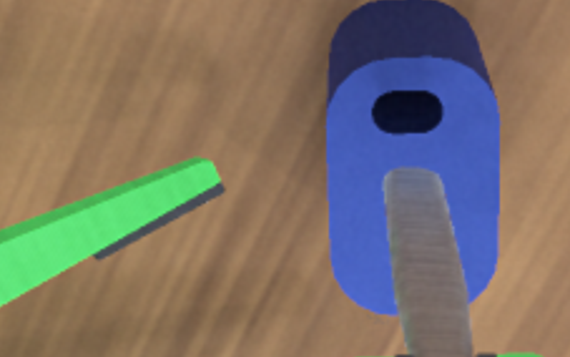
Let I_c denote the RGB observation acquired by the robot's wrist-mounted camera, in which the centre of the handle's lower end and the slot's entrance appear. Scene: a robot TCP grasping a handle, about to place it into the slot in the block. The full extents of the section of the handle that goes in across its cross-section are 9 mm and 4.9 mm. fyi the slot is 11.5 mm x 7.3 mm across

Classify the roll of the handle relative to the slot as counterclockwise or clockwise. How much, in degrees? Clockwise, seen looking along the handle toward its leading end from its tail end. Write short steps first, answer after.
Across its leading end, its midline runs from x=393, y=174 to x=428, y=177
Matched to the slot, that would run from x=393, y=176 to x=428, y=175
So it's rolled about 6° clockwise
Final answer: Clockwise, 6°

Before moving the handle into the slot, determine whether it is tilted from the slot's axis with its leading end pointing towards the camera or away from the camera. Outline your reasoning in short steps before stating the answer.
If it were straight, the handle would be seen about 22° from end-on
It's seen about 18° from end-on
Its tail end leans 22 - 18 = 4° towards the camera, so its leading end points away from the camera
Final answer: Away

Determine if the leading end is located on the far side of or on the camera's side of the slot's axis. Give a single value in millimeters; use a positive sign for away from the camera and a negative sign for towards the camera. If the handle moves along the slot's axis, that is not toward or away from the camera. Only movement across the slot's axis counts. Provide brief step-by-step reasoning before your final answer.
Leading end at x=411, y=176, slot at x=407, y=112
Gap along the axis ≈ 11.7 mm
Pushed straight in, it lands at x=408, y=149
Its miss has a component of 36.6 px away from the camera
Scale that way ≈ 5.86 px/mm
Offset = 36.6 / 5.86 = 6.2 mm
Final answer: 6.2

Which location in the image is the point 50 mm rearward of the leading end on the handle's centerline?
x=433, y=308

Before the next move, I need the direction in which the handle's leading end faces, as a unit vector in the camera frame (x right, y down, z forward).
[-0.01, -0.29, 0.96]

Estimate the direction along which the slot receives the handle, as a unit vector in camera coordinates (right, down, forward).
[0.00, -0.35, 0.94]

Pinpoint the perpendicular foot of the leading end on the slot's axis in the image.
x=410, y=137
